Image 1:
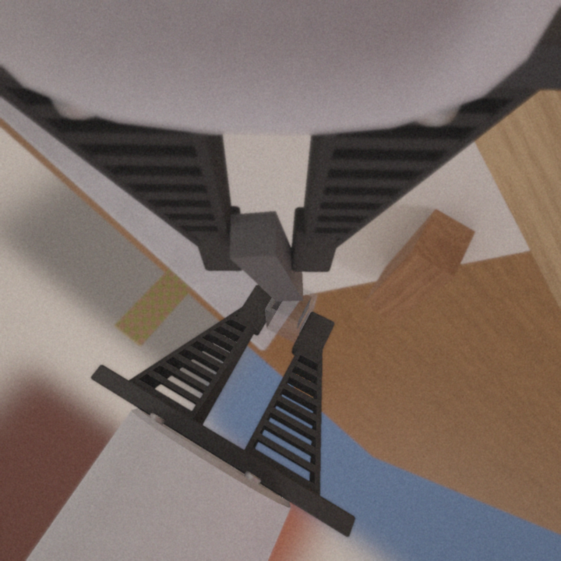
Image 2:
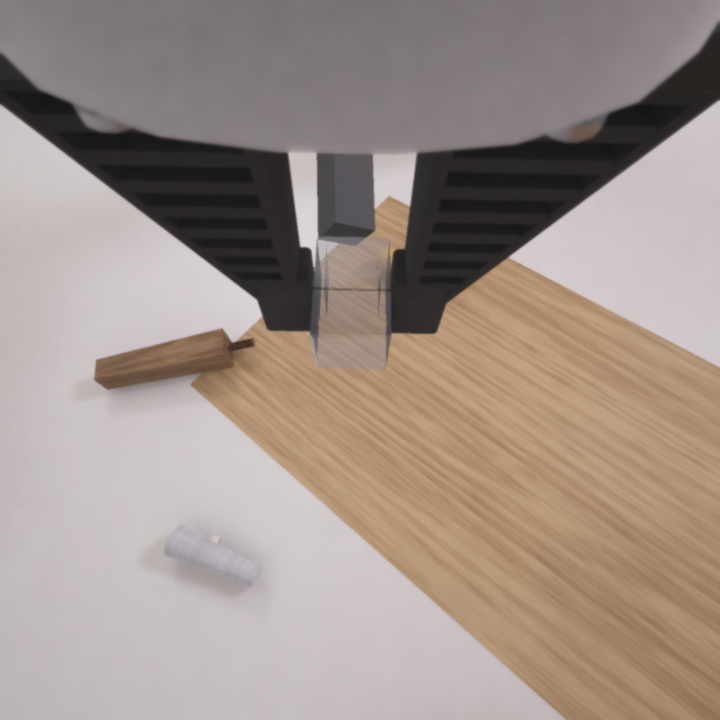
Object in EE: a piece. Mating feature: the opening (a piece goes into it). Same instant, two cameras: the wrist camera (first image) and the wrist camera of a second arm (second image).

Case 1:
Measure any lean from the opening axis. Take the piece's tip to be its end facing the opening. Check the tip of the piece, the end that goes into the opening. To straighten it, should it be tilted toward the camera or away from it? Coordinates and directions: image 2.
Toward the camera

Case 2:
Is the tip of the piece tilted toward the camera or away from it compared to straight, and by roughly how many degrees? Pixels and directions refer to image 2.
Away from the camera, 17°

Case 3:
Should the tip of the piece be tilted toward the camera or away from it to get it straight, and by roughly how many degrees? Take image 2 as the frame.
Toward the camera, 17°

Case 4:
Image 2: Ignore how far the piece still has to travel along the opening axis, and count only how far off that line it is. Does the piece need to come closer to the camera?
Yes.

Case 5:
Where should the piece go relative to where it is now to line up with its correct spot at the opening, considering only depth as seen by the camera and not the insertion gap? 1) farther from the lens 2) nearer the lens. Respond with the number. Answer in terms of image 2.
2

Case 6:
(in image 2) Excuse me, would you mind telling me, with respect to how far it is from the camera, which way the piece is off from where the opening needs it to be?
Too far from the camera

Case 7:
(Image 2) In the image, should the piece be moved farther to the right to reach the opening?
Yes

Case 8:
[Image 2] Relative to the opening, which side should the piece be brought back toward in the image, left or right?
Right

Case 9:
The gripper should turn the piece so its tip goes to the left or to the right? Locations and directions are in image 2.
So the tip goes to the left.

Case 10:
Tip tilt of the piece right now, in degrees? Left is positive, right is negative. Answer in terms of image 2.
-3°

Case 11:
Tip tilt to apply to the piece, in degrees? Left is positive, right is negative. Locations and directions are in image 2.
+3°
